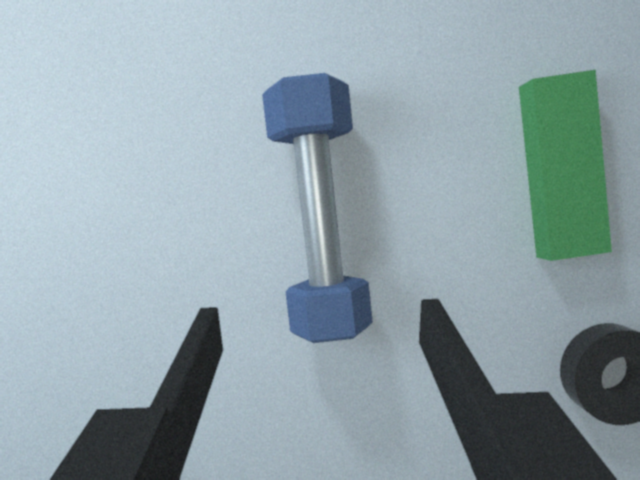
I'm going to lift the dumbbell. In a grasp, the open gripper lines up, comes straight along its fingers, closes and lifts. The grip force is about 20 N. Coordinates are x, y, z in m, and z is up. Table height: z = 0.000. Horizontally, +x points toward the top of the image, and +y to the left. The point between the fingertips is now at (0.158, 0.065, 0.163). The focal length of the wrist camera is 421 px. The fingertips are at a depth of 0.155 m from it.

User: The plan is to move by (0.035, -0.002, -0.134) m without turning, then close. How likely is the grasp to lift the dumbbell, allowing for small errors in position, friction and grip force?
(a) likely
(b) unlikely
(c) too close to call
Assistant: c

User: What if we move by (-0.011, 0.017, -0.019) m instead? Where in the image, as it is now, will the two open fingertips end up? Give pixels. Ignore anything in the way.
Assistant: (190, 341) and (366, 335)

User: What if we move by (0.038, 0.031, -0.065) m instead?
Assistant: (187, 220) and (329, 215)
